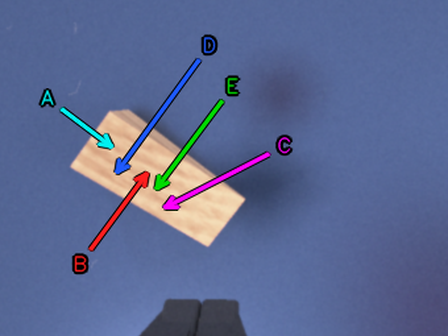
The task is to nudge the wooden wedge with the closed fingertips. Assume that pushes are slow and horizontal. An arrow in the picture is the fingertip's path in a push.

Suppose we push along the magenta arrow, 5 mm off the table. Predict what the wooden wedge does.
It slides, and turns clockwise by about 55° (seen from above).
